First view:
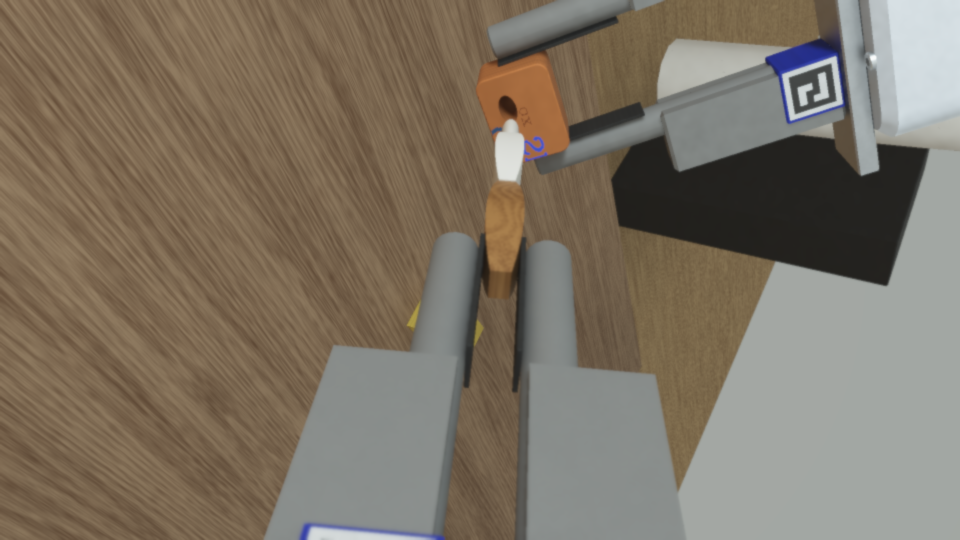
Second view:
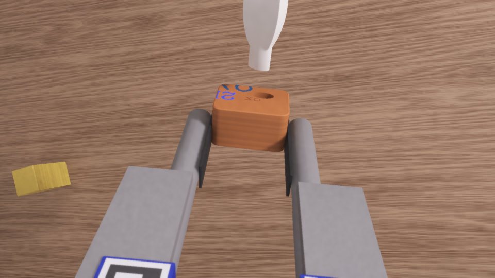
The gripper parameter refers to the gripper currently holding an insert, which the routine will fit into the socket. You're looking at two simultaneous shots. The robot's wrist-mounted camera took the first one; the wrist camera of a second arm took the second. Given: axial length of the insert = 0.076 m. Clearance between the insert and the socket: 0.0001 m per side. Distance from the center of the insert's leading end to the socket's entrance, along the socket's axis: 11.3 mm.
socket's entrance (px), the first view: (508, 109)
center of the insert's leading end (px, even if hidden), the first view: (510, 133)
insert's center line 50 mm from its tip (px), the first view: (504, 220)
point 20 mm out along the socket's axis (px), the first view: (505, 137)
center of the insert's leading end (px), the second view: (258, 67)
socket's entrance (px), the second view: (262, 95)
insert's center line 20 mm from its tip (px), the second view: (264, 13)
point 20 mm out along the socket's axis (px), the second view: (268, 45)
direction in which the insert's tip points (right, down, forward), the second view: [-0.09, 0.83, 0.55]
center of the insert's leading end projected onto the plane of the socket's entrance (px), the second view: (255, 94)
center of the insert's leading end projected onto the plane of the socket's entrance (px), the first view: (511, 117)
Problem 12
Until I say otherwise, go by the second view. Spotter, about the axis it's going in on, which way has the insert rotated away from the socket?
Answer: Clockwise
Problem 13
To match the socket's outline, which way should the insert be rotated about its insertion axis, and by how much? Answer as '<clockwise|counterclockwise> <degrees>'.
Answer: counterclockwise 23
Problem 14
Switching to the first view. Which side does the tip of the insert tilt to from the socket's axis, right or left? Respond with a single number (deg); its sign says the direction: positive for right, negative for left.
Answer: 0
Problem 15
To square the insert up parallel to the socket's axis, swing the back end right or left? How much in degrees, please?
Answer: 0 degrees
